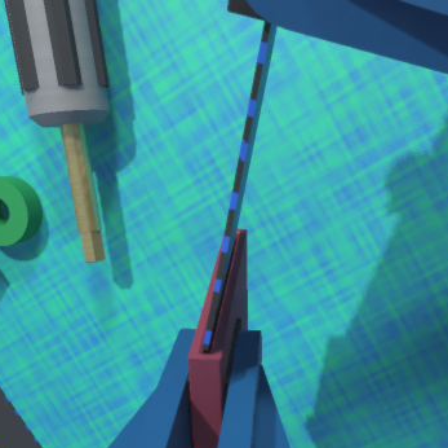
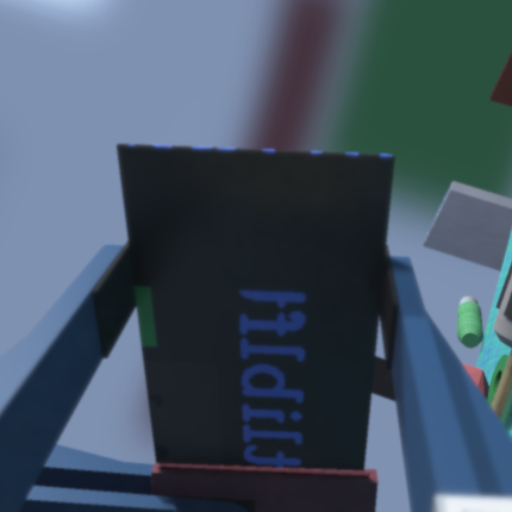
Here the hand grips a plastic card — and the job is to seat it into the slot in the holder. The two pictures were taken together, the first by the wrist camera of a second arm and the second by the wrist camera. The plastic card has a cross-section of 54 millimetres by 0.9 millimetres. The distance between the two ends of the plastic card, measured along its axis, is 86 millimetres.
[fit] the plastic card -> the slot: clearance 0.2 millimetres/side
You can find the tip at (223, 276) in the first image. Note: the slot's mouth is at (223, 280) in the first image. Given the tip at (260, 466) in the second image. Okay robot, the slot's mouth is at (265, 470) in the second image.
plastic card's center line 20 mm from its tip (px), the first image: (242, 180)
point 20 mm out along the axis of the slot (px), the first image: (220, 182)
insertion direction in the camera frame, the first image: [-0.03, 0.88, 0.47]
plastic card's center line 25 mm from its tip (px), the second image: (259, 392)
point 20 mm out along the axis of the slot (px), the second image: (267, 402)
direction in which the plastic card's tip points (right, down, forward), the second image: [-0.04, 0.90, 0.43]
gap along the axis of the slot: 1 mm
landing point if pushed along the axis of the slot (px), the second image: (260, 470)
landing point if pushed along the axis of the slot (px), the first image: (223, 283)

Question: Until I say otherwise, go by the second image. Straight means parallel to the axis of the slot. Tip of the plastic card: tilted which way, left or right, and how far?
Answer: 2° to the right

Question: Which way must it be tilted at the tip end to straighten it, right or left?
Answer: left

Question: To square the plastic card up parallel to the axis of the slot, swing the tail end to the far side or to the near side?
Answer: far side

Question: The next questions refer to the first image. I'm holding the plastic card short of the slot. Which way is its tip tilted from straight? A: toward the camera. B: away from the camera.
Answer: B

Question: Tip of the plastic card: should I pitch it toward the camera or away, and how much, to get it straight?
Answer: Toward, 2°
